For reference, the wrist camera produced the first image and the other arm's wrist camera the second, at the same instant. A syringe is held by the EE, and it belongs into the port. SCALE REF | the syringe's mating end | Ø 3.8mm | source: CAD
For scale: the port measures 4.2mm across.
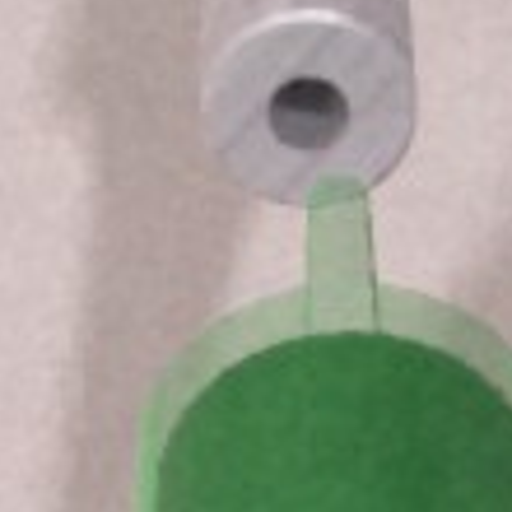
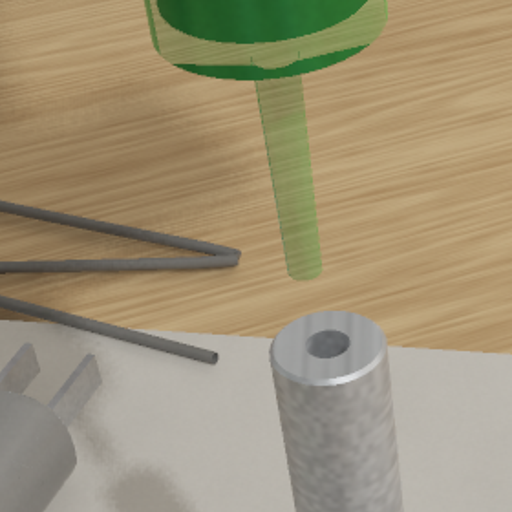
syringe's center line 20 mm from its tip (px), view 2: [276, 65]
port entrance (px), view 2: [327, 344]
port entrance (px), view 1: [308, 114]
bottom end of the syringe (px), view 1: [338, 201]
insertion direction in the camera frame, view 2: [0.06, 0.74, 0.67]
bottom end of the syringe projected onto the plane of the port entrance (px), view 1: [334, 114]
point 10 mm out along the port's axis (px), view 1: [311, 210]
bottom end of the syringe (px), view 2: [305, 270]
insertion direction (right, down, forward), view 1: [-0.04, -0.62, 0.78]
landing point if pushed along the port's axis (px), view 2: [316, 350]

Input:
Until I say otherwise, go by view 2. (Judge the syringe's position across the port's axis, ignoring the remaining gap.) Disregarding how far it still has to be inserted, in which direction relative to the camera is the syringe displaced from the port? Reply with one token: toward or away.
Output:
toward

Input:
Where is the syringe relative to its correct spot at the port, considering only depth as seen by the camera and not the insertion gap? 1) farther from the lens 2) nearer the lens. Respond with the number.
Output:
2
